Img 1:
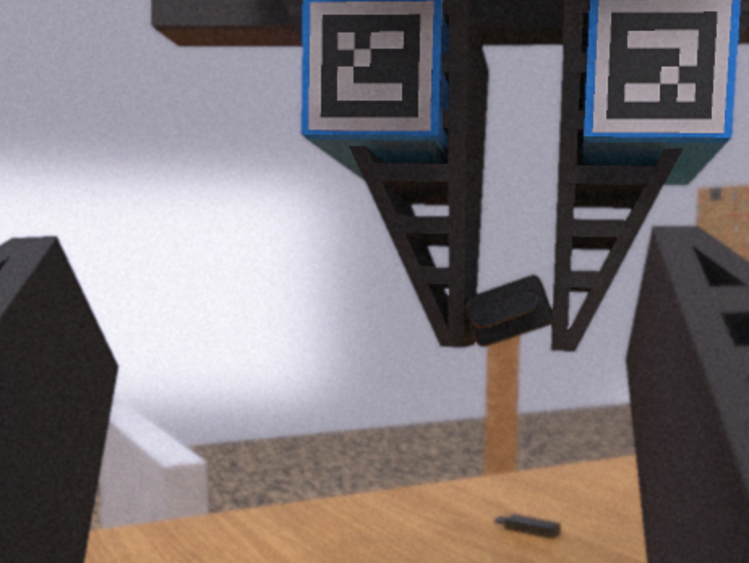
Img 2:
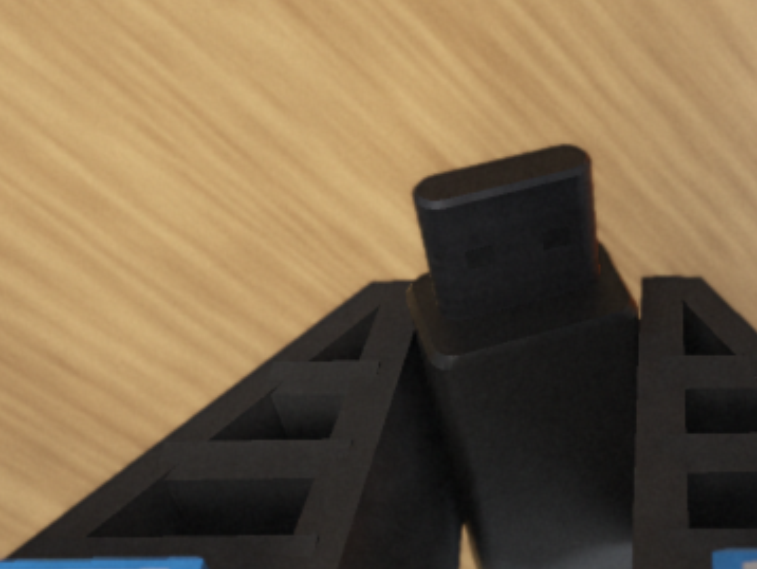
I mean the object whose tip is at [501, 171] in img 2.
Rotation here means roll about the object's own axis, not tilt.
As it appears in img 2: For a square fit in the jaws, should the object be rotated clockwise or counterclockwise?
clockwise

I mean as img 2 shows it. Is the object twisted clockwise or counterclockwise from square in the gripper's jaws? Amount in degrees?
21° counterclockwise

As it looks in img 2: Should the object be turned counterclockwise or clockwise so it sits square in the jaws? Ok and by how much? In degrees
21° clockwise

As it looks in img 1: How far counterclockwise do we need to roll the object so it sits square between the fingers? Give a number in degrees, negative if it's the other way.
-21
